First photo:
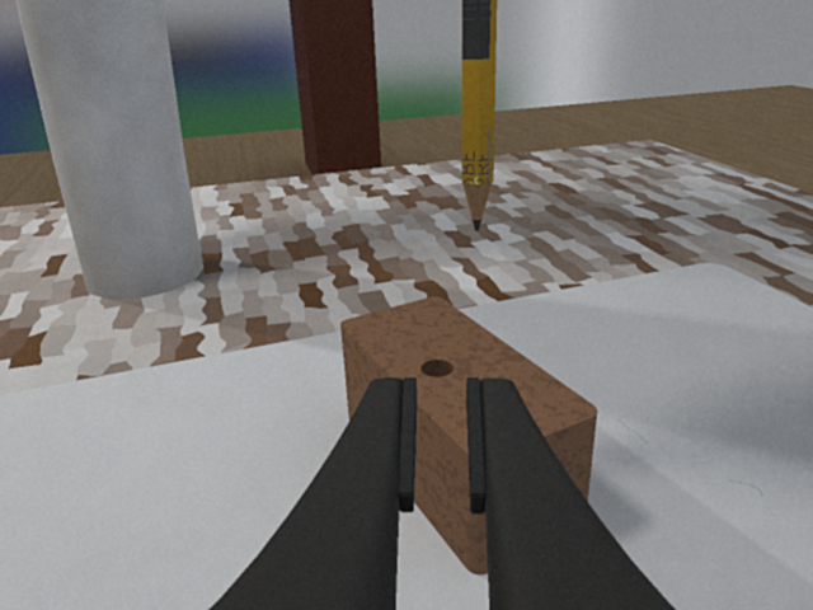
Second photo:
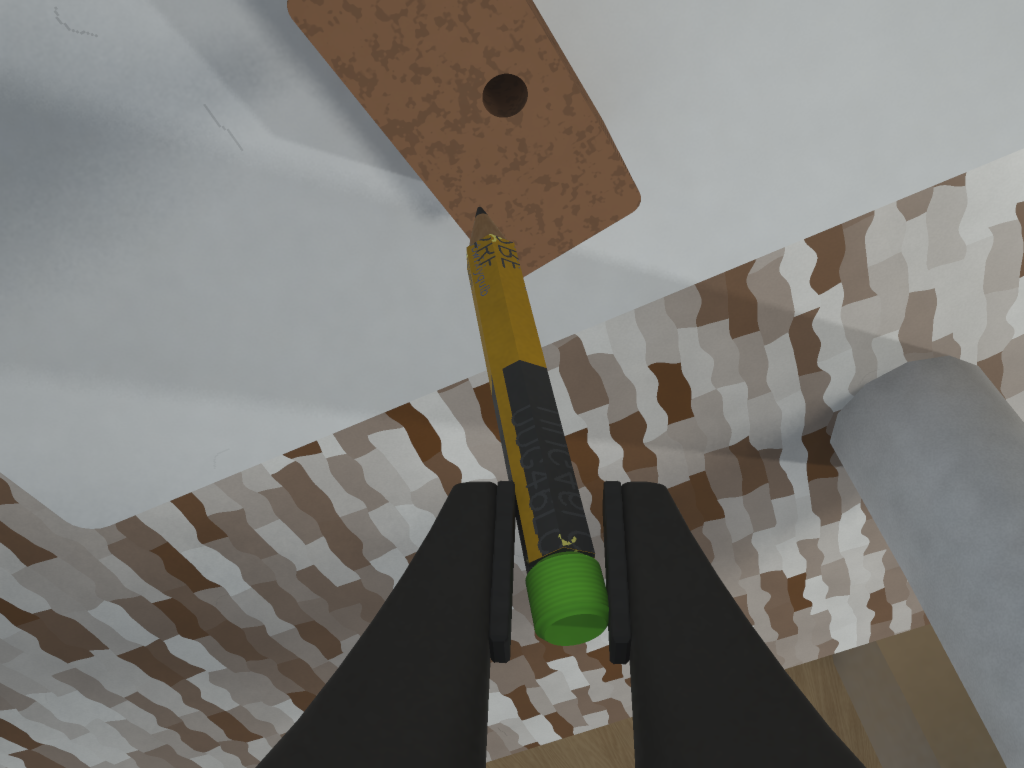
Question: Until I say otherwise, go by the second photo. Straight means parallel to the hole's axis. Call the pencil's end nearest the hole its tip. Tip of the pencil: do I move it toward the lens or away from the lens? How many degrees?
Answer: Away from the lens, 3°
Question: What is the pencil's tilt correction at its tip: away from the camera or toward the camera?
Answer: The tip needs 3° away from the camera.
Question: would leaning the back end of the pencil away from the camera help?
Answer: no
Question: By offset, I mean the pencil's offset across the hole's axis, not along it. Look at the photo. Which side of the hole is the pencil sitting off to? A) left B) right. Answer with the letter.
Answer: A
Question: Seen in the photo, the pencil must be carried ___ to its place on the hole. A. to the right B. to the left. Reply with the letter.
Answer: A
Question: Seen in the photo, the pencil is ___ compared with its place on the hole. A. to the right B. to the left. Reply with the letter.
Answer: B
